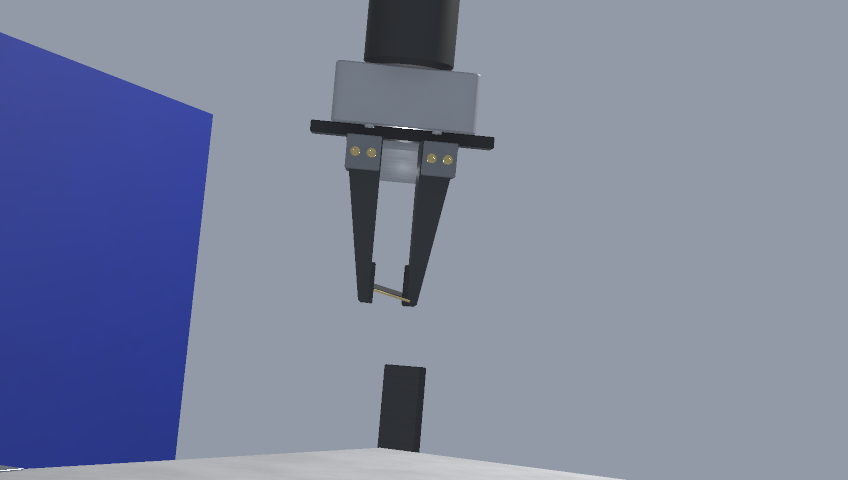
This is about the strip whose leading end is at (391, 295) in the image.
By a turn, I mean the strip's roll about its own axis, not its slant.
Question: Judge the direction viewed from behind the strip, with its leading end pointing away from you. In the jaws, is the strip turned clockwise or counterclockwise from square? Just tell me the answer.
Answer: Counterclockwise

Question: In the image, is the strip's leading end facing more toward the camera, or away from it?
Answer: Toward

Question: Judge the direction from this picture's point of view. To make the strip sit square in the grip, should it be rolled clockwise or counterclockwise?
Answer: Counterclockwise
